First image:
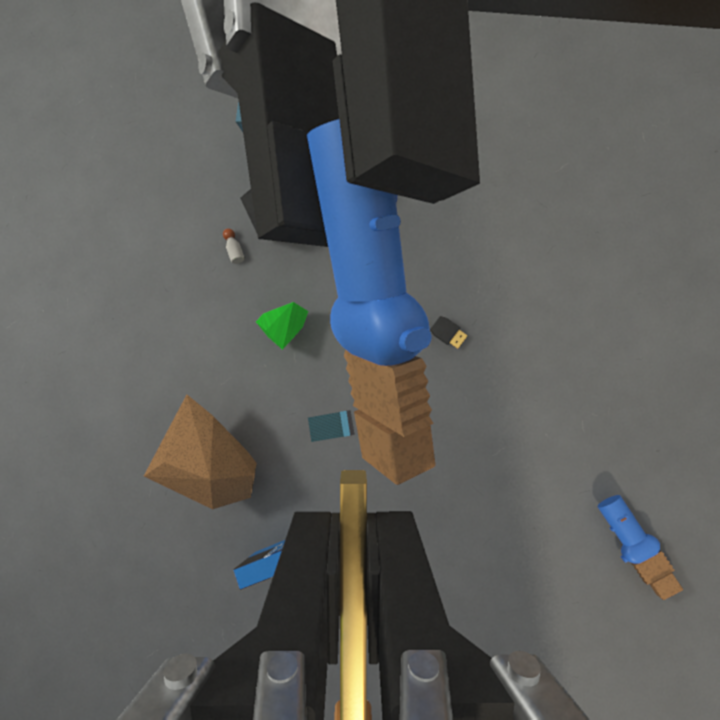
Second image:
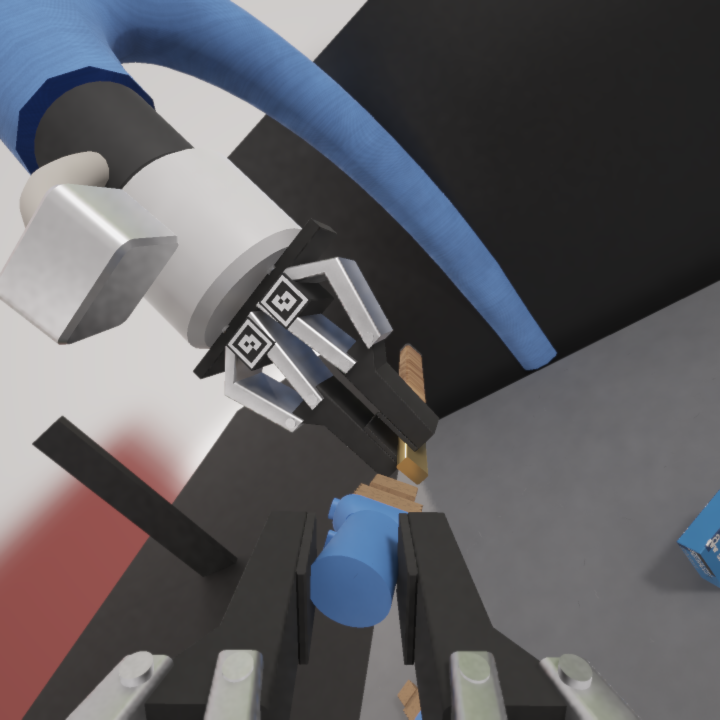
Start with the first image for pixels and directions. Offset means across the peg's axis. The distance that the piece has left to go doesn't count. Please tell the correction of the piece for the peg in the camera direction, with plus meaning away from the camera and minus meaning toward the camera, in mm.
-0.7 mm
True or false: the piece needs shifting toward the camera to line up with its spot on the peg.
True
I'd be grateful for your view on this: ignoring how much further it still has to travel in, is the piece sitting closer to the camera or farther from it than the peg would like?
farther
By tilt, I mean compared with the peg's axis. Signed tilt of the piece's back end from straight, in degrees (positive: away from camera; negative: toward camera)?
-17°
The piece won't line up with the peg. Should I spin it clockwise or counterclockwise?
Spin it 27° clockwise.
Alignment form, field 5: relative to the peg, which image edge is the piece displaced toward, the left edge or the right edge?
Right edge
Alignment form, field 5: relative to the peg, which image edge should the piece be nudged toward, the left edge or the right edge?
Left edge
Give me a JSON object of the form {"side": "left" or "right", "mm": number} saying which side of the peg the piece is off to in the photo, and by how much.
{"side": "right", "mm": 11.2}
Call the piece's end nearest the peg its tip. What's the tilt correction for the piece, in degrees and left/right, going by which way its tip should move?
9° left
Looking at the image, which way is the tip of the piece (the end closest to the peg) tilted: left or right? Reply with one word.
right
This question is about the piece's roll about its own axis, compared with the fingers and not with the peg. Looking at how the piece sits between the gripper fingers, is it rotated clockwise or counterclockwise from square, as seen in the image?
Clockwise
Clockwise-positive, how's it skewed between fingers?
+16°
